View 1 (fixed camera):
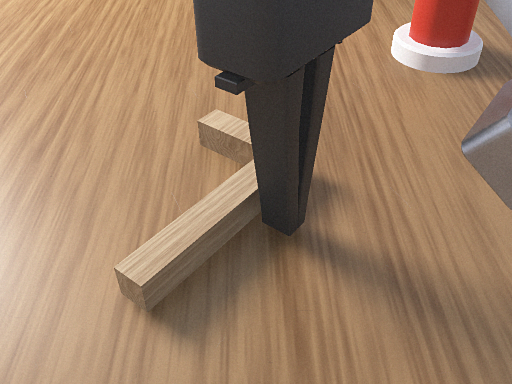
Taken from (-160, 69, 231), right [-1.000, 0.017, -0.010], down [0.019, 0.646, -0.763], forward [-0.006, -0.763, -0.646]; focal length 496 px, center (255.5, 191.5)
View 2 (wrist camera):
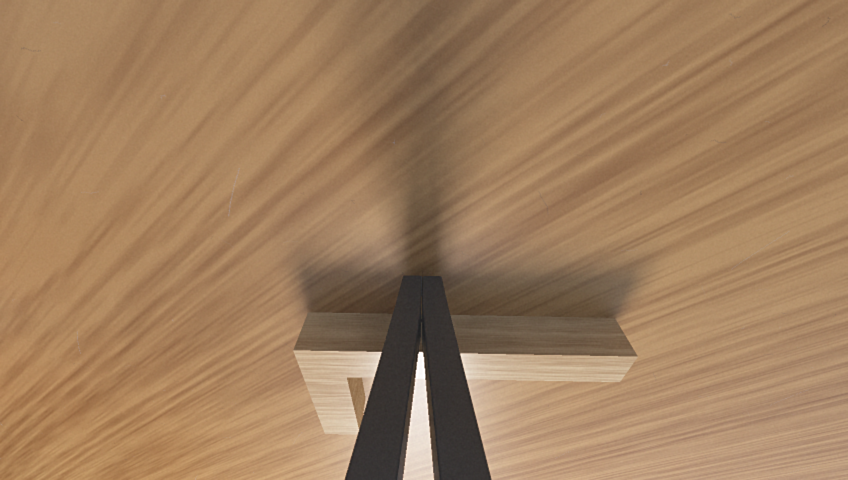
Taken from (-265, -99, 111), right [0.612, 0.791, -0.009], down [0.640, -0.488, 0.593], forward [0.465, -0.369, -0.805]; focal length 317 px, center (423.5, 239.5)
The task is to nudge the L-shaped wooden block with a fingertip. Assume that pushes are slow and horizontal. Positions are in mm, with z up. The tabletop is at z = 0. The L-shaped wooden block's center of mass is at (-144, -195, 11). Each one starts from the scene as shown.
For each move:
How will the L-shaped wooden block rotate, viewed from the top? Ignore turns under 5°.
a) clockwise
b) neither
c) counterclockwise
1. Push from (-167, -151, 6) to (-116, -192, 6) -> a
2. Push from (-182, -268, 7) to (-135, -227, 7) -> c
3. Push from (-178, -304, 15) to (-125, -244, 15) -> c
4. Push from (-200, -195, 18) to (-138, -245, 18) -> c
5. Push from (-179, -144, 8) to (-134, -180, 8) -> a
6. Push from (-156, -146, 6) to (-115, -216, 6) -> a
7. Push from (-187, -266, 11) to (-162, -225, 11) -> b
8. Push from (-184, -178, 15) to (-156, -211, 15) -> c
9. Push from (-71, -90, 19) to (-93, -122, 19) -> b
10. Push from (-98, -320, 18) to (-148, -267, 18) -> a
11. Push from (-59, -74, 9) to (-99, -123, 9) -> b
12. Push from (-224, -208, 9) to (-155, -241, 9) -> c
